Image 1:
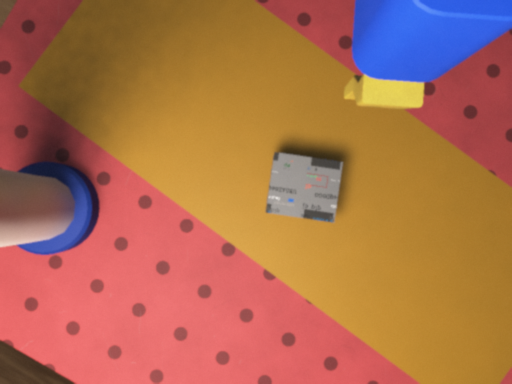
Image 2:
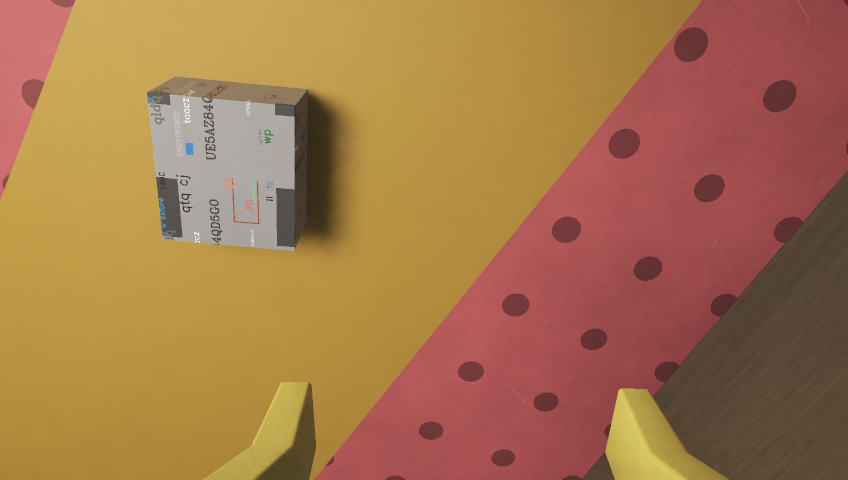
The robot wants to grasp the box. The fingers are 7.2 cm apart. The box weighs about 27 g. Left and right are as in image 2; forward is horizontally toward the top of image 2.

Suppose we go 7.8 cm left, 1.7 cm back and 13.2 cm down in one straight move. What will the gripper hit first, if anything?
The box
